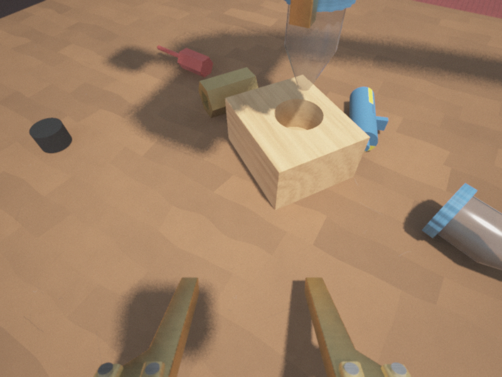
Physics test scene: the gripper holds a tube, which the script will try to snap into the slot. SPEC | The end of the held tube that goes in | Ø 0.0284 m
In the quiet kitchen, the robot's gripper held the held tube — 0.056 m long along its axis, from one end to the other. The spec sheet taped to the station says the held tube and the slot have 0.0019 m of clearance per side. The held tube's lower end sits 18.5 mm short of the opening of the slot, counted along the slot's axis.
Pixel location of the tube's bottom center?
(304, 87)
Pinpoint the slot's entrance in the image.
(298, 113)
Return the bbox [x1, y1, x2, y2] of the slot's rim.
[274, 99, 323, 130]
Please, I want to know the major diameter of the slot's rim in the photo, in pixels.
49
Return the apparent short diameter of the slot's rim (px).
31
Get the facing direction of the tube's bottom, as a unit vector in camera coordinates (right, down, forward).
[0.00, 0.62, 0.78]
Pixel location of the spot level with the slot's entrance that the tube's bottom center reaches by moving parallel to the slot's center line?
(300, 112)
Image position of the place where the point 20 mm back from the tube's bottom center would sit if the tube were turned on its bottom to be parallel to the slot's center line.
(308, 56)
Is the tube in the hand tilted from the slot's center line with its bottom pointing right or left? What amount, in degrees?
0 deg
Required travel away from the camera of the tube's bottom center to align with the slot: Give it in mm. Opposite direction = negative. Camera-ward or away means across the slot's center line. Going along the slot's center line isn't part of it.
-1.9
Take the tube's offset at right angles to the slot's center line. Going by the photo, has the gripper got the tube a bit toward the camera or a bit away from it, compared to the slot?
A bit away from the camera, 1.9 mm.
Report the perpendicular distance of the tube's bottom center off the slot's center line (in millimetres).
2.0
